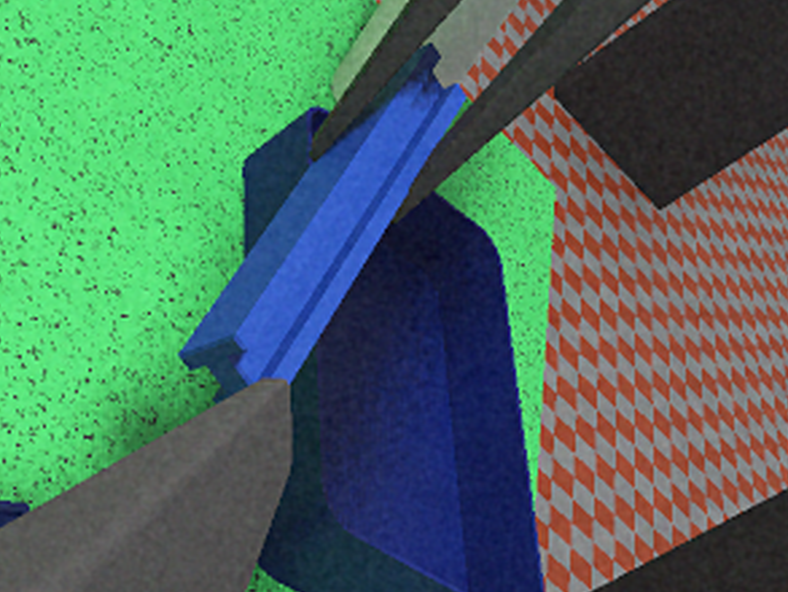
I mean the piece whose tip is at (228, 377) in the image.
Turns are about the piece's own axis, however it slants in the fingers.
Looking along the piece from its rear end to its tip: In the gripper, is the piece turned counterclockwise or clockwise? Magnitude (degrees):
Counterclockwise, 17 degrees
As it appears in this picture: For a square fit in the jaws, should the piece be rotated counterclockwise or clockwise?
Counterclockwise
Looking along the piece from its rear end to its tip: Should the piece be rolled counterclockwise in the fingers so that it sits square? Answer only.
No
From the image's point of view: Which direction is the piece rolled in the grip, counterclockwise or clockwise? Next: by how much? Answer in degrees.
Clockwise, 17 degrees
